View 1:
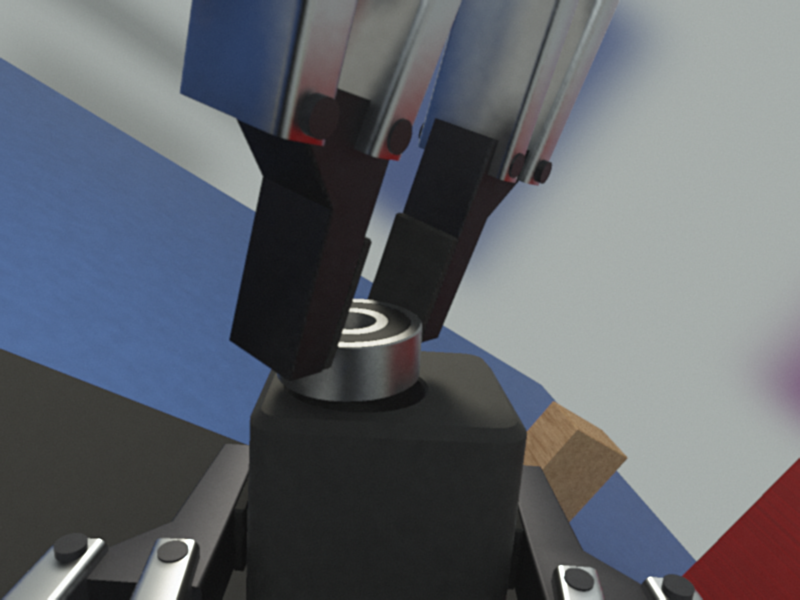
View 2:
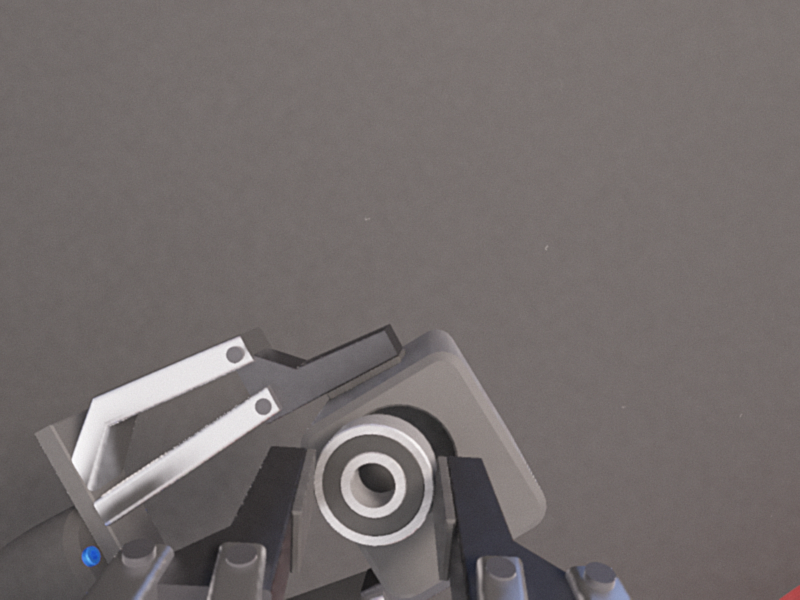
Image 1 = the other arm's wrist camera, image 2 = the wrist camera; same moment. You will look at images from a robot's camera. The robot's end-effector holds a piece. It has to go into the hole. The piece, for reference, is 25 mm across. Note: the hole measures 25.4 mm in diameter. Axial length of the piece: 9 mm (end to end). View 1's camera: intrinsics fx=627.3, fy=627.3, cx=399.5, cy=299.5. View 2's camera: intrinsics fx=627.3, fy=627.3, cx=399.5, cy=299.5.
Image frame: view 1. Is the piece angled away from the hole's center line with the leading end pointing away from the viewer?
yes
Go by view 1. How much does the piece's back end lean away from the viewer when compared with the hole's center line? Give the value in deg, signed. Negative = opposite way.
-4
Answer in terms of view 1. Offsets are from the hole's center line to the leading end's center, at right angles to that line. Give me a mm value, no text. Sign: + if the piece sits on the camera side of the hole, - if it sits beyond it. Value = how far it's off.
4
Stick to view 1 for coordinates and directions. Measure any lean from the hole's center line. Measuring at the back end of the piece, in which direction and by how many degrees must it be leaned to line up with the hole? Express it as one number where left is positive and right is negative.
-3°
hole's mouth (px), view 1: (356, 383)
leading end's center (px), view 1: (348, 369)
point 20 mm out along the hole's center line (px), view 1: (363, 276)
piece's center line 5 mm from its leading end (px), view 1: (349, 342)
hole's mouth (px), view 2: (399, 462)
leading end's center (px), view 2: (379, 471)
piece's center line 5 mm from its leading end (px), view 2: (376, 478)
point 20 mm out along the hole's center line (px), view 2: (395, 494)
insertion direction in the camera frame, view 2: [0.03, -0.04, 1.00]
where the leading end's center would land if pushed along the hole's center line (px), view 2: (380, 465)
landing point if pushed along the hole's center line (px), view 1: (347, 390)
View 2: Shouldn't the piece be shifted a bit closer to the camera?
Yes
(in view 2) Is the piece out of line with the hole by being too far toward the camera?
No
